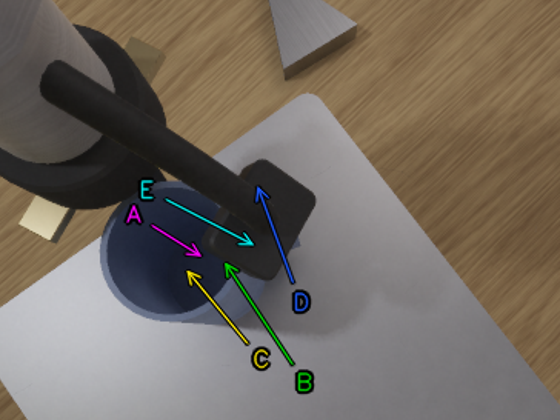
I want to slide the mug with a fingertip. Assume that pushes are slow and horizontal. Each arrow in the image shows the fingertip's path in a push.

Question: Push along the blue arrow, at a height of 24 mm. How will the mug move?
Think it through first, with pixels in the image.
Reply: The push goes from (292, 282) to (258, 188).
In the image, it goes mostly up.
The center of mass is at (209, 262). Projected to the push's height, it's at (216, 266).
The push's line passes right of the center of mass.
Pushing up, right of the center of mass, turns it counterclockwise.
Answer: It slides, and turns counterclockwise by about 50° (seen from above).
